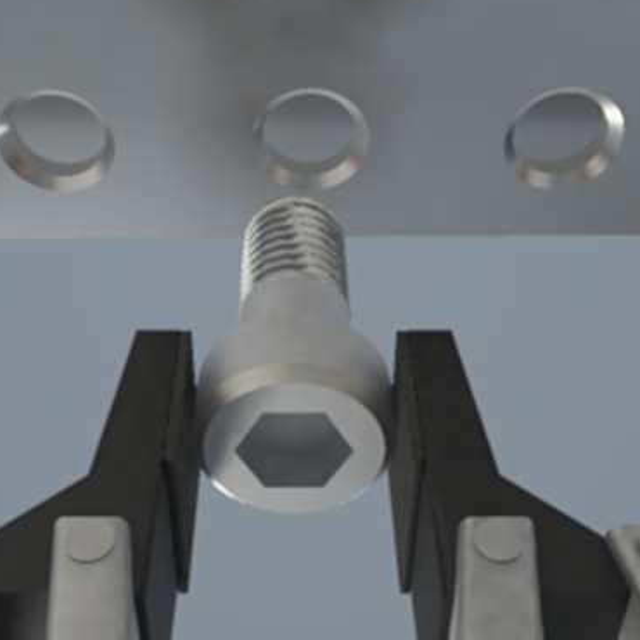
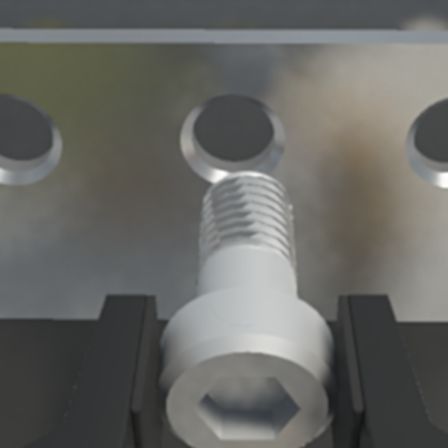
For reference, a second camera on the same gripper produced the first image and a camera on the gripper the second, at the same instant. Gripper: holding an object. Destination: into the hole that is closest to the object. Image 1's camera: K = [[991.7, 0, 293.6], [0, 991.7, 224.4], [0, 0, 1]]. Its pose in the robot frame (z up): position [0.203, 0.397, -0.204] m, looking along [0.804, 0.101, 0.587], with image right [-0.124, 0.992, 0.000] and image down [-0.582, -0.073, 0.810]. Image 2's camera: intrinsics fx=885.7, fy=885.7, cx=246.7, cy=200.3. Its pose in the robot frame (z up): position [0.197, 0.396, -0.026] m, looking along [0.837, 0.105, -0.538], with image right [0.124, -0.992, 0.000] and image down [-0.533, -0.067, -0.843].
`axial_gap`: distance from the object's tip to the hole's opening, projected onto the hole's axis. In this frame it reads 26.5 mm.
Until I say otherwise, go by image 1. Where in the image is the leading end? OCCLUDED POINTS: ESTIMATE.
[294, 236]
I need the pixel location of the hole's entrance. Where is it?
[310, 141]
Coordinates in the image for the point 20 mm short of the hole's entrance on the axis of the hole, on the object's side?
[312, 205]
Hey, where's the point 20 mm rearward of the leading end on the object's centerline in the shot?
[294, 315]
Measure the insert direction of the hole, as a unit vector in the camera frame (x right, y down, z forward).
[-0.01, -0.59, 0.81]
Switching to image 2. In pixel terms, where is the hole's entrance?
[233, 141]
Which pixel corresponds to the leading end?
[246, 206]
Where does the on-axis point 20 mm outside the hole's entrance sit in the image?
[230, 194]
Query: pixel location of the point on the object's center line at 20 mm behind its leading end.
[246, 280]
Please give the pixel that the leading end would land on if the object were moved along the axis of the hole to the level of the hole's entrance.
[247, 134]
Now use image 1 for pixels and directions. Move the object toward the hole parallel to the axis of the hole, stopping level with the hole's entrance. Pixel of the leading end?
[293, 148]
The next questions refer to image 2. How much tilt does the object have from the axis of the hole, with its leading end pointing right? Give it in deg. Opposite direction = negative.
-0.9
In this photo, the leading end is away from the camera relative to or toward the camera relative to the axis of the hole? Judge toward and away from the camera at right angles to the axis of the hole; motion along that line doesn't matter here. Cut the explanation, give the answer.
Toward
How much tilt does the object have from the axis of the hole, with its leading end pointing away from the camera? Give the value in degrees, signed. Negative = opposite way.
-3.1
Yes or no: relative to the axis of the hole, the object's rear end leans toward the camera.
No
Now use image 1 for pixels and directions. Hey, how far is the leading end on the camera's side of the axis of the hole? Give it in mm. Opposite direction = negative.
-1.5
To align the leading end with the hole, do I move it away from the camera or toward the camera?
Toward
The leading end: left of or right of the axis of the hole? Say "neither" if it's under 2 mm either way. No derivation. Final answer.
Left
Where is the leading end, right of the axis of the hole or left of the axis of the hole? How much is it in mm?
Left, 3.1 mm
